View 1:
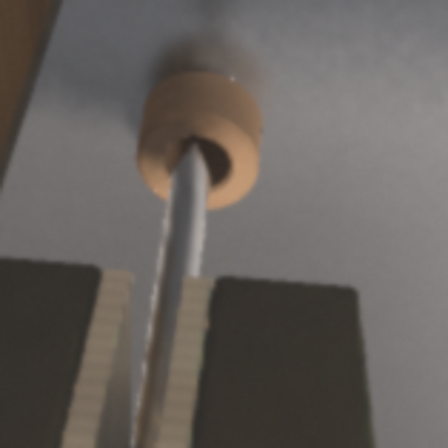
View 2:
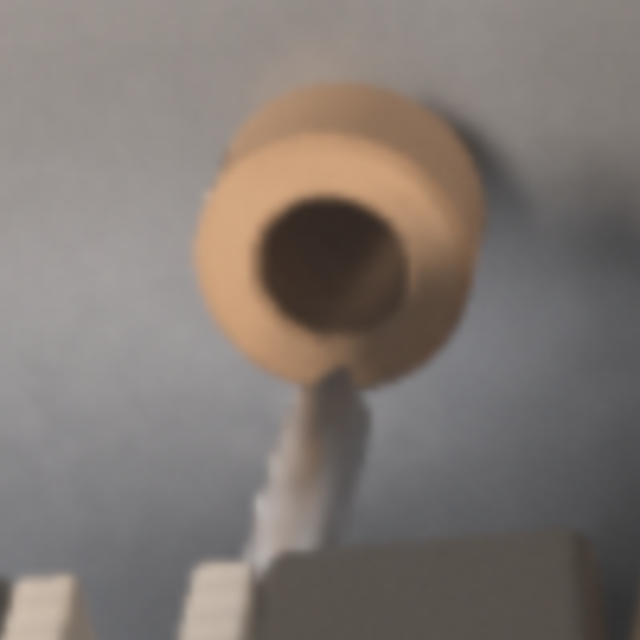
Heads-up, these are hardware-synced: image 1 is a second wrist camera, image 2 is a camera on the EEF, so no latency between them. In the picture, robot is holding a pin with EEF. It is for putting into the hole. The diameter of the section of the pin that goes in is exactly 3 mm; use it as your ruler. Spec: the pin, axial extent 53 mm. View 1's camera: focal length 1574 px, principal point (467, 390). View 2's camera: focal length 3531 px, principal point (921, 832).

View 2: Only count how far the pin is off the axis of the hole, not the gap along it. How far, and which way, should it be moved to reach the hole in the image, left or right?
1.3 mm left
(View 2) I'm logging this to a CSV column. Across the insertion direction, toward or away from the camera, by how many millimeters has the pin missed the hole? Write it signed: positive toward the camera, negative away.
-2.8
